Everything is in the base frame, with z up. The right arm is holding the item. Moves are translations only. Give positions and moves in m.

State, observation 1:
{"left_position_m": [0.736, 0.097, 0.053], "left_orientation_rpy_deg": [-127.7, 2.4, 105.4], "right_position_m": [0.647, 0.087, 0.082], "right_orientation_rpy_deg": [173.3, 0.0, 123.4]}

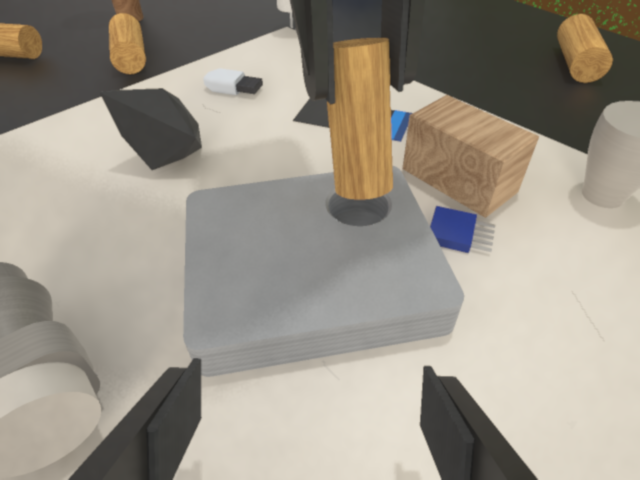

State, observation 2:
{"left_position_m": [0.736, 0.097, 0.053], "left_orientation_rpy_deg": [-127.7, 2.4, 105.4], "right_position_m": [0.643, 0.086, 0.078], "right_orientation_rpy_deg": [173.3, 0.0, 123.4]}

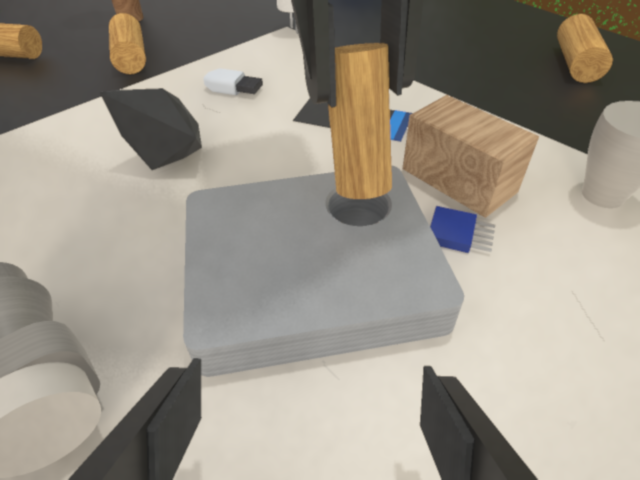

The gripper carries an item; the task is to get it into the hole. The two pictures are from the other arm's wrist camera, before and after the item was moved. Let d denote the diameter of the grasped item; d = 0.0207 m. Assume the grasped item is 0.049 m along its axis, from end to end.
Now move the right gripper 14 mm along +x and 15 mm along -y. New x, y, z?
[0.657, 0.071, 0.078]
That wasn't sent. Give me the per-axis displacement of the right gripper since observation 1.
[-0.004, -0.001, -0.004]
